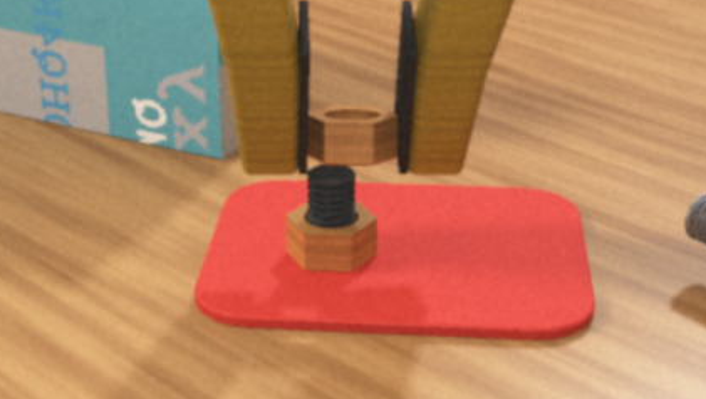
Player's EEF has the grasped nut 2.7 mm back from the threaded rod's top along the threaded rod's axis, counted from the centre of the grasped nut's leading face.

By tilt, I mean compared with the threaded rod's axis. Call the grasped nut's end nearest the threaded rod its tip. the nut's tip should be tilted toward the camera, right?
no

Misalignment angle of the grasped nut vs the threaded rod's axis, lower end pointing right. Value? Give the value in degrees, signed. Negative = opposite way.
-0.6
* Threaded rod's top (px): x=331, y=172
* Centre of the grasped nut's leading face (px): x=351, y=156
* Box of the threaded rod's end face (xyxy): [307, 162, 355, 182]
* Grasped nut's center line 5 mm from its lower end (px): x=351, y=125
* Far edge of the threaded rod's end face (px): x=331, y=162
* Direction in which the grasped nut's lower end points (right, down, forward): [0.00, 0.97, 0.24]
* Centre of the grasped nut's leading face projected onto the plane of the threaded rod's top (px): x=351, y=172
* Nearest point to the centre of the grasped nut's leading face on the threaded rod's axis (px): x=331, y=156
